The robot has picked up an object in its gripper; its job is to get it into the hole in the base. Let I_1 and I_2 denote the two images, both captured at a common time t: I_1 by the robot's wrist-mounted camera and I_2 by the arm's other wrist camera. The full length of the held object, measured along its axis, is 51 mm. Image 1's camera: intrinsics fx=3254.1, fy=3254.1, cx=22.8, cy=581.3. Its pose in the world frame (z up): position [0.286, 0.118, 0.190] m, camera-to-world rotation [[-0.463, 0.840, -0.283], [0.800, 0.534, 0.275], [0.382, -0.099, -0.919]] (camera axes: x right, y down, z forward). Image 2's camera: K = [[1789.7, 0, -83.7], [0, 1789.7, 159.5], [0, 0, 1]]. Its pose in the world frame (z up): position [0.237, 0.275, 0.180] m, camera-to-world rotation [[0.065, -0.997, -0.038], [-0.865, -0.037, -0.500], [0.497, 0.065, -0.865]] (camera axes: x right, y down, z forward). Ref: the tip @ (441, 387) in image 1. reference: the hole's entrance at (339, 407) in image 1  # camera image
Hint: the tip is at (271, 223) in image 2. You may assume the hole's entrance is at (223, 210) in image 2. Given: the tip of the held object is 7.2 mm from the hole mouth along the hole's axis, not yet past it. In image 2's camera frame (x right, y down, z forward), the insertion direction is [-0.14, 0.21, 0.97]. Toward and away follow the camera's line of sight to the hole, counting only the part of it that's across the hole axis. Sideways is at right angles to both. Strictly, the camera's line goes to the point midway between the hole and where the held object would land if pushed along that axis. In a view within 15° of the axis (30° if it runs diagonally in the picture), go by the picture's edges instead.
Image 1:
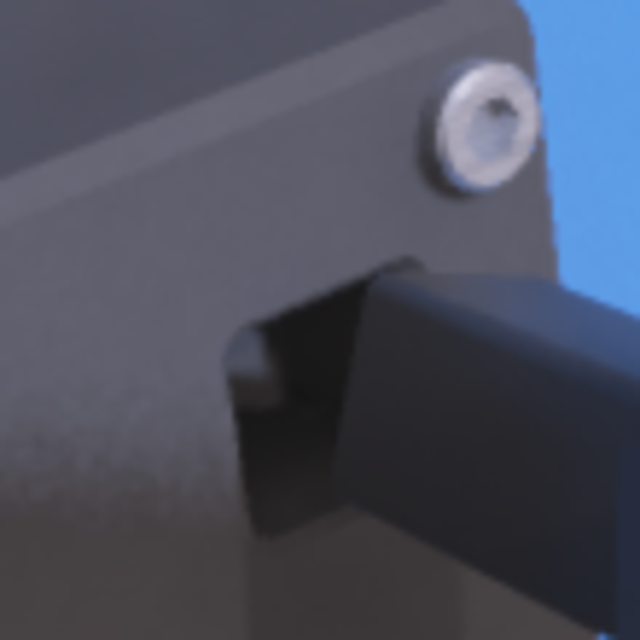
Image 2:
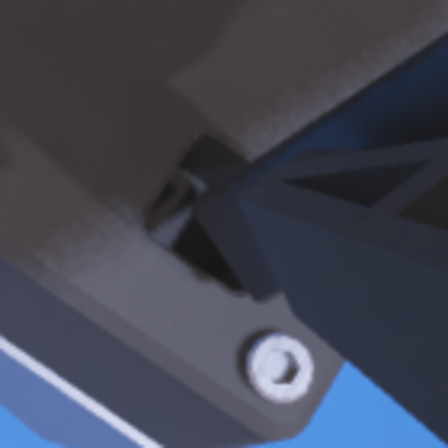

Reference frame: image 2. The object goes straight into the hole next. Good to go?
Not yet. Twist the object 23° counterclockwise, as seen from its tail end. Shift the object 3.1 mm up in the image. Then push it straight in.
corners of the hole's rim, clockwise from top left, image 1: (228, 344), (417, 261), (444, 467), (262, 552)
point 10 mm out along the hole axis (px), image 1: (469, 469)
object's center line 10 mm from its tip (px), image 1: (579, 451)
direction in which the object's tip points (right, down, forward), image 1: [-0.50, -0.33, 0.80]
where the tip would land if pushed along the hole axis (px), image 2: (244, 237)
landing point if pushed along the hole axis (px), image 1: (347, 345)
